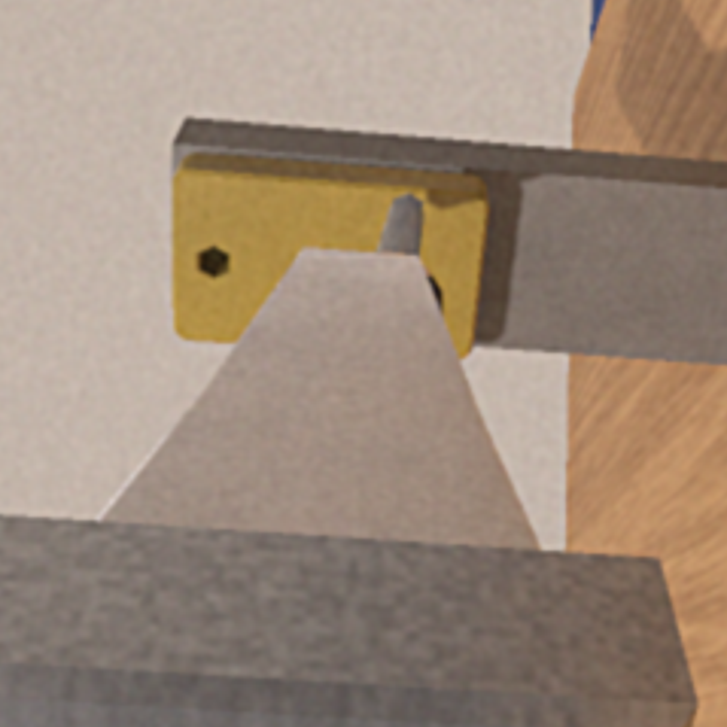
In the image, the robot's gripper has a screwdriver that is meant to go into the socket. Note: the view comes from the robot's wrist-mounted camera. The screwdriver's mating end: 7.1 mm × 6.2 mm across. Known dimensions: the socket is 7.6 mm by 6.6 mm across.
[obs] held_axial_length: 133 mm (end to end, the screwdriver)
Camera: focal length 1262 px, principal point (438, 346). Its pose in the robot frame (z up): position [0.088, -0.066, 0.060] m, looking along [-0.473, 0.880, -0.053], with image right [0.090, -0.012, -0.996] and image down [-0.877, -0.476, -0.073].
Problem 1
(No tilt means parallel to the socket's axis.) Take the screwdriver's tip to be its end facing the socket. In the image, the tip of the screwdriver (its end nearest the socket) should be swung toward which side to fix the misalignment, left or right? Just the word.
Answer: left
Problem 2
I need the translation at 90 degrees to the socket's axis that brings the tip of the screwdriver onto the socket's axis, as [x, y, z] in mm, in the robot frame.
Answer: [-19.3, 0.0, 40.1]
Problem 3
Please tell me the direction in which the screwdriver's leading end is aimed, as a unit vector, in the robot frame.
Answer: [-0.23, 0.97, -0.04]
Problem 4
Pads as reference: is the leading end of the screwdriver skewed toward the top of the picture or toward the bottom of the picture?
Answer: Down
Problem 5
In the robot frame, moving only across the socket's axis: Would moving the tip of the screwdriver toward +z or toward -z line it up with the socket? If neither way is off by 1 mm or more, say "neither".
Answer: +z
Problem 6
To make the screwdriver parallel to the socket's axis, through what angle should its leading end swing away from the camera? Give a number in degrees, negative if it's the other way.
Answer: -13.0
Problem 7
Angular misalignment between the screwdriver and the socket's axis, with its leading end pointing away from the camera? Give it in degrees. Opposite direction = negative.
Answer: 13.0
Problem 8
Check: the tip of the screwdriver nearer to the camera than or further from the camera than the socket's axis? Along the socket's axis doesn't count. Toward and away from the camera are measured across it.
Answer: Nearer
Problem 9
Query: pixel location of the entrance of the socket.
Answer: (214, 263)
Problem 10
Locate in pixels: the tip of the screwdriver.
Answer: (407, 209)
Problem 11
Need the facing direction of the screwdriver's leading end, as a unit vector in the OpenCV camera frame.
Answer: [0.01, -0.26, 0.97]
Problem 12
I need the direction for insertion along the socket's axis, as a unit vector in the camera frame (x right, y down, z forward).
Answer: [-0.01, -0.48, 0.88]
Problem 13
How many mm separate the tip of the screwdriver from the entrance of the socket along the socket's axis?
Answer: 8.4 mm
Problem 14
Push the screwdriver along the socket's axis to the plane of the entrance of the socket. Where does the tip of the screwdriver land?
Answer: (408, 194)
